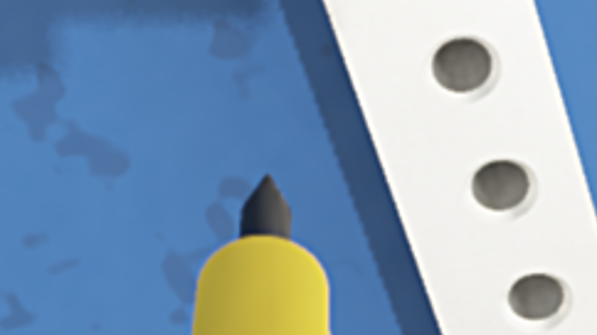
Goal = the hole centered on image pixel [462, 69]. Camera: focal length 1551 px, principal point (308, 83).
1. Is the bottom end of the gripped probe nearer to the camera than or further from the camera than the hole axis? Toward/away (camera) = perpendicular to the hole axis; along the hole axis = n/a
nearer
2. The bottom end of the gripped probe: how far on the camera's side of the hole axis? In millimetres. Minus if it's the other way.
+2
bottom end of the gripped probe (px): (267, 177)
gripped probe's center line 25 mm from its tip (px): (261, 307)
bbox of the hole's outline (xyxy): [431, 41, 493, 97]
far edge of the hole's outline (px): (463, 97)
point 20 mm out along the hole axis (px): (478, 144)
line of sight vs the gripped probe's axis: 30 deg
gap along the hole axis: 28 mm
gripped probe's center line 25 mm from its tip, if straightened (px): (262, 306)
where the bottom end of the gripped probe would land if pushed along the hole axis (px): (272, 68)
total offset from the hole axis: 24 mm
